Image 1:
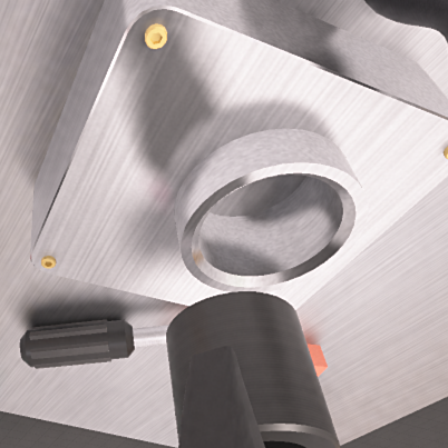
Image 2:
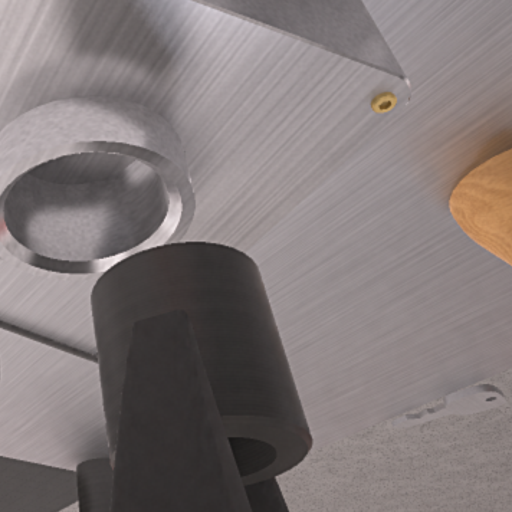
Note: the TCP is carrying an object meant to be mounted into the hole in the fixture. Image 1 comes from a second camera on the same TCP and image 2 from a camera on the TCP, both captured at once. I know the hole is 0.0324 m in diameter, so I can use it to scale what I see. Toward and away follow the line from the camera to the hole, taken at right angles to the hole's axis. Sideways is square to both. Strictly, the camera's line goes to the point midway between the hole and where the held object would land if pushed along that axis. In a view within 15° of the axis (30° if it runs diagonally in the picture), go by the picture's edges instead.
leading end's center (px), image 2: [173, 293]
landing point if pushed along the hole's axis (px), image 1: [212, 257]

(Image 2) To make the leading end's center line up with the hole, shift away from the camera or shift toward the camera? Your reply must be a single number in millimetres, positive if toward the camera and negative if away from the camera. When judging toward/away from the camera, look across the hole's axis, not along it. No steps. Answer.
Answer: -3.8
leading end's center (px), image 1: [230, 332]
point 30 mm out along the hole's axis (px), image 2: [100, 355]

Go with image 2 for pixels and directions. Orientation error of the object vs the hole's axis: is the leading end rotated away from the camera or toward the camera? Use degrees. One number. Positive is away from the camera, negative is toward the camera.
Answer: 0

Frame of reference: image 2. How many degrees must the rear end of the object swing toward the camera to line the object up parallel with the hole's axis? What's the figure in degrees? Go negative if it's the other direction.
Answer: 0
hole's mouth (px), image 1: [271, 236]
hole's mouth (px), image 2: [86, 219]

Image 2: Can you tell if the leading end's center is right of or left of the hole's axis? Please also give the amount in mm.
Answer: right, 13.4 mm
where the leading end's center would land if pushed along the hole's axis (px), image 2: [155, 196]
